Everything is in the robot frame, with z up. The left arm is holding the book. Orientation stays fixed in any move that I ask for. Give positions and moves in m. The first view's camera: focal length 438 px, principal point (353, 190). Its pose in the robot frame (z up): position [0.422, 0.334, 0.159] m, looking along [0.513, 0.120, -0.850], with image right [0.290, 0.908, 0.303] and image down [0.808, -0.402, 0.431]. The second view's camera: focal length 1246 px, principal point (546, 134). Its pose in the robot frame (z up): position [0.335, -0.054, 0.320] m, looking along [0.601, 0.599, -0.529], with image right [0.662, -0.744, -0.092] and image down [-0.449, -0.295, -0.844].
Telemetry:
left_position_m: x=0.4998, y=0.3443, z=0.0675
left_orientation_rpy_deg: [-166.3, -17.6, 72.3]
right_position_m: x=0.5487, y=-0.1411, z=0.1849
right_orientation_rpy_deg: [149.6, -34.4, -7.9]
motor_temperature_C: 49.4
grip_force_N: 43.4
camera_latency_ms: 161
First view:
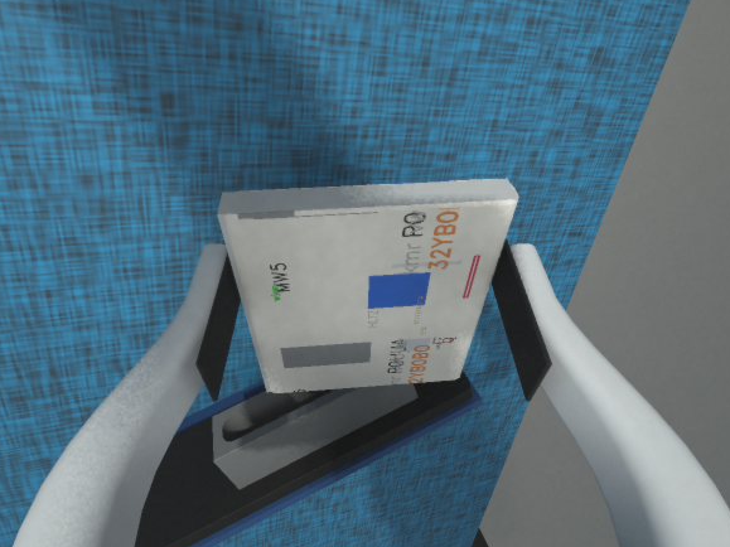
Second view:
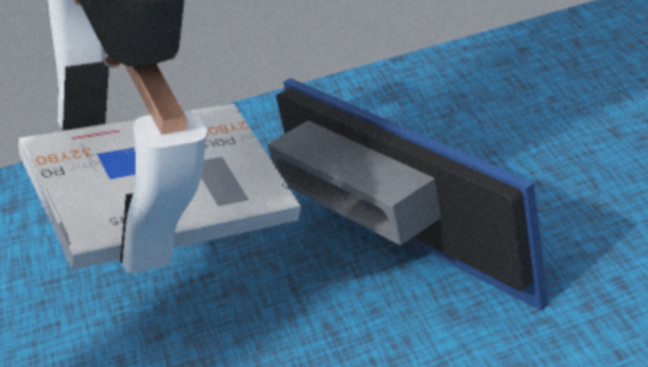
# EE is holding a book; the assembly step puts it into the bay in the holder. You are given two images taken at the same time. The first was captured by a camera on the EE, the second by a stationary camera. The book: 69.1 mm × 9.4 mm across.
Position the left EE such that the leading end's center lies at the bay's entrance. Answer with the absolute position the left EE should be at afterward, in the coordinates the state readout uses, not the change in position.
x=0.5117, y=0.3206, z=0.0531
